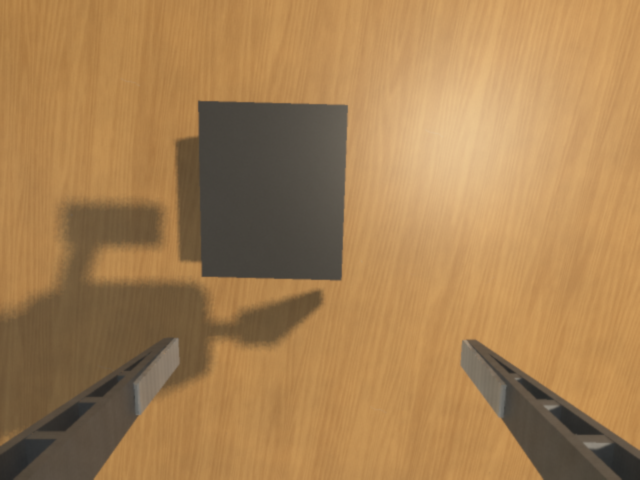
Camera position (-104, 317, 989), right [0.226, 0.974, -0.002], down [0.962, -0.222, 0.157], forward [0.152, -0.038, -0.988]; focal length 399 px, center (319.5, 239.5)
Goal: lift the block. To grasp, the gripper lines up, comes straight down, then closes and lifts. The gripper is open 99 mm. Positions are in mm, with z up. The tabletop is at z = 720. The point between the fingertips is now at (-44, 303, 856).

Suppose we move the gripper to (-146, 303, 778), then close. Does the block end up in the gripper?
No

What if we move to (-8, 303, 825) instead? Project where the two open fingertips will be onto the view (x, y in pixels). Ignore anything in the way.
(227, 396) and (450, 397)

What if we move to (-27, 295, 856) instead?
(170, 399) and (445, 401)
